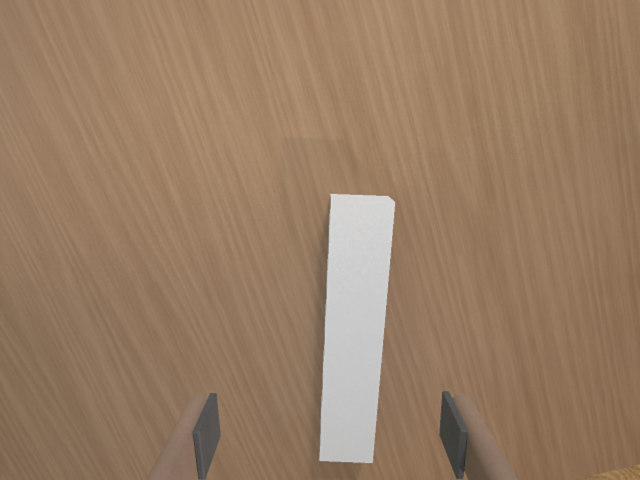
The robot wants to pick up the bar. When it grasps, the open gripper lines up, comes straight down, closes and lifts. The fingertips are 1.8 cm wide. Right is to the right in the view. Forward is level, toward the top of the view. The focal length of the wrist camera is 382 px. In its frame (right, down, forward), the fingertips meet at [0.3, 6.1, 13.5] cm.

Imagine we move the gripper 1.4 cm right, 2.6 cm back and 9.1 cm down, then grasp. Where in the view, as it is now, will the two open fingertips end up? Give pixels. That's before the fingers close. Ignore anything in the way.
[285, 346] and [415, 345]

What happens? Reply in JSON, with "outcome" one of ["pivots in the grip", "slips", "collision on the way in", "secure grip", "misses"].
{"outcome": "misses"}
